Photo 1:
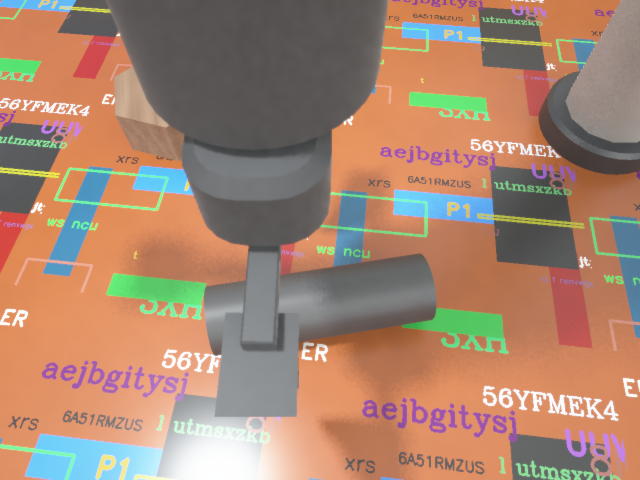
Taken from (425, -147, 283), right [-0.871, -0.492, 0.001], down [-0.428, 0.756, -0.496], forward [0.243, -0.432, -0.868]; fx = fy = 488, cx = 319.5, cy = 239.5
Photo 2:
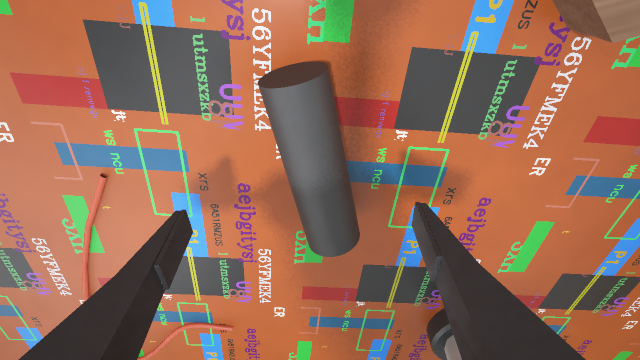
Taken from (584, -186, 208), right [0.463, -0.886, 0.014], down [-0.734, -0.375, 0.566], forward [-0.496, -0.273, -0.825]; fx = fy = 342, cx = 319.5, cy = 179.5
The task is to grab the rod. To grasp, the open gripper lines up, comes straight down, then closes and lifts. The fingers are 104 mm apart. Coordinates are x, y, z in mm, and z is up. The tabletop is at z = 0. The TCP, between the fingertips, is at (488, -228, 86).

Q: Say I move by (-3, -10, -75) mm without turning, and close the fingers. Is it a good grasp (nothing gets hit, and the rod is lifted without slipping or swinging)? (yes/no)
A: yes
